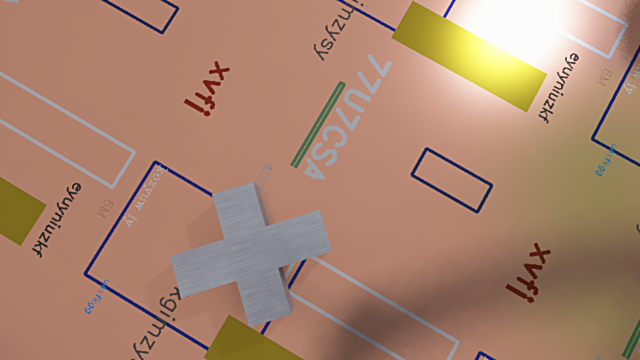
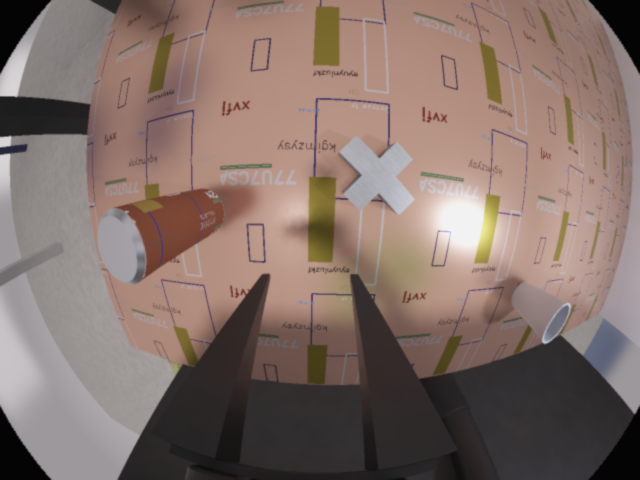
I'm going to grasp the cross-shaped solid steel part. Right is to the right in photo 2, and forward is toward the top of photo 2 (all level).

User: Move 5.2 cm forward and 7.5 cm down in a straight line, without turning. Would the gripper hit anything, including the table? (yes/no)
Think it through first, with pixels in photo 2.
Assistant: Path of the gripper's tip: [309, 275] to [313, 193]
Height above the table: 8.2 cm to 0.6 cm
After 7.8 cm, a finger hits the cross-shaped solid steel part at [351, 202].
Answer: yes
